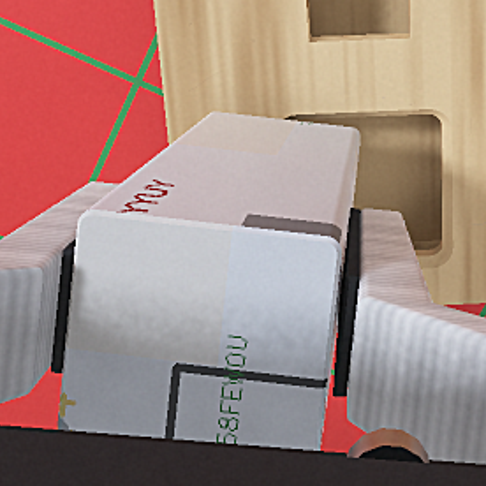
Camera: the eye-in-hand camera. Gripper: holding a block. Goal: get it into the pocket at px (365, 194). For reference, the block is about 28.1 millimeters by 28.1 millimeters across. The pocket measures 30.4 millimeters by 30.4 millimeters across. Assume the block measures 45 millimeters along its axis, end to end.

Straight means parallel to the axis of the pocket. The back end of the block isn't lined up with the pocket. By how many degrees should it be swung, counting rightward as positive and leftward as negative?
+4°
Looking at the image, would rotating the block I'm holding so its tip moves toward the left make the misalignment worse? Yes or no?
No
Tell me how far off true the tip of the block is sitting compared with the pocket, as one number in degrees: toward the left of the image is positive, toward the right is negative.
-4°
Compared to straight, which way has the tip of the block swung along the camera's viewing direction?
Away from the camera
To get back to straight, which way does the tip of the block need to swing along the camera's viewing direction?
Toward the camera
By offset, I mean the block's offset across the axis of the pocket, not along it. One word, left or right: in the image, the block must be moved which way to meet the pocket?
right
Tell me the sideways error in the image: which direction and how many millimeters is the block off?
Left, 16.6 mm
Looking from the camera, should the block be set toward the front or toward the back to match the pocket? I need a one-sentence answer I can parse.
It should be set toward the back.
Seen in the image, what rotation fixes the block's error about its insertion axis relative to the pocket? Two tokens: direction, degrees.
anticlockwise 8
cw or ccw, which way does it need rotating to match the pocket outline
ccw
